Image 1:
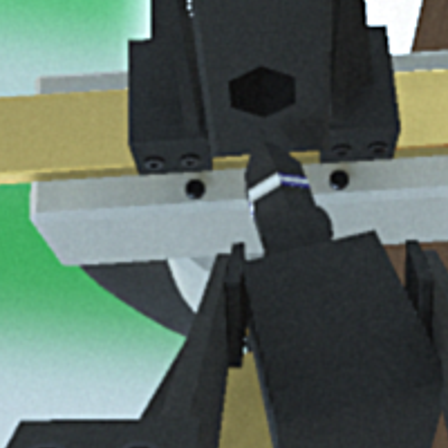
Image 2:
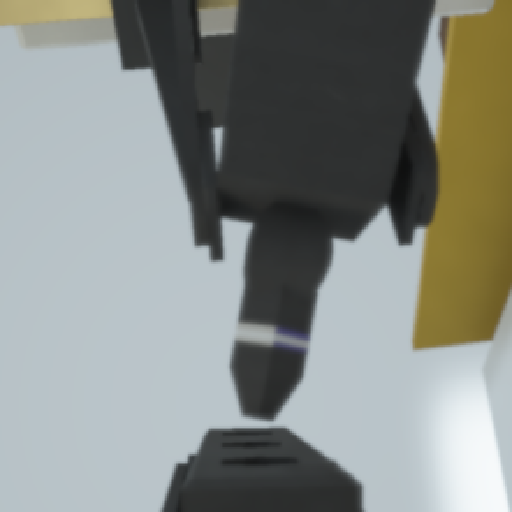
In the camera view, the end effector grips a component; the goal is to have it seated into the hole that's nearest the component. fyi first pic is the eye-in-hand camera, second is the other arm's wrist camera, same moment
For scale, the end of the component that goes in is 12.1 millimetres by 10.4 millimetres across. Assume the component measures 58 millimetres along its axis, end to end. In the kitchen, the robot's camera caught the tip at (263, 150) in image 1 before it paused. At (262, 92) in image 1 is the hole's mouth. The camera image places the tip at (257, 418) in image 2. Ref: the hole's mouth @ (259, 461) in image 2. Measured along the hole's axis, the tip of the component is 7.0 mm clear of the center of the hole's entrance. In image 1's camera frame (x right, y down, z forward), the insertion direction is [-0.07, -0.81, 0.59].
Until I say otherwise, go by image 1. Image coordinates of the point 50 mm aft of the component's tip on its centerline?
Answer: (344, 392)

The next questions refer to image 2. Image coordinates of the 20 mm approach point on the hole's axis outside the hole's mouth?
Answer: (256, 332)

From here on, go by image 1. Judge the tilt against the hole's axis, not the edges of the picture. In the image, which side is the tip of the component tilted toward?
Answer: Left

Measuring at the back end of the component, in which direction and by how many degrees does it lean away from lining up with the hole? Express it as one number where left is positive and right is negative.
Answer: -11°

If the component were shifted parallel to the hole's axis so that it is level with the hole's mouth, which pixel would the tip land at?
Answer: (261, 122)

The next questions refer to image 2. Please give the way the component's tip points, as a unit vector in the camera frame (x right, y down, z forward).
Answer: [-0.17, 0.98, 0.02]

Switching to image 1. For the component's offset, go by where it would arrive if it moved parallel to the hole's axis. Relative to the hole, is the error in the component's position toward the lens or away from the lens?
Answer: Away from the lens

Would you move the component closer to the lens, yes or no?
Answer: Yes

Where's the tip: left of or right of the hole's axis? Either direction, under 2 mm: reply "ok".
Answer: ok

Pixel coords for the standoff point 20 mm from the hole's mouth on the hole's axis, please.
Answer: (269, 179)

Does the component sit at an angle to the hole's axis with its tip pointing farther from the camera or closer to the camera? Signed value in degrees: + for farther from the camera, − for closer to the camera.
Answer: 0

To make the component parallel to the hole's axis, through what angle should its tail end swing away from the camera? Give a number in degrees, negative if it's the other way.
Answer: 0

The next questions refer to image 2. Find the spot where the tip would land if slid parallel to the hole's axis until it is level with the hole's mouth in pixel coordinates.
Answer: (258, 467)
